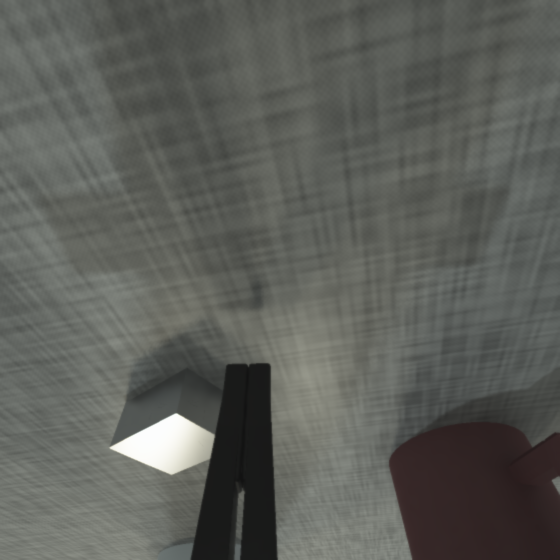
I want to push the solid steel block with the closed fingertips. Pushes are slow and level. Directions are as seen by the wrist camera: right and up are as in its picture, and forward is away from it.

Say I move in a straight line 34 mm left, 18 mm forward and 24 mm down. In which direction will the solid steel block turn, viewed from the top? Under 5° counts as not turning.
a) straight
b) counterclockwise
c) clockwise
b
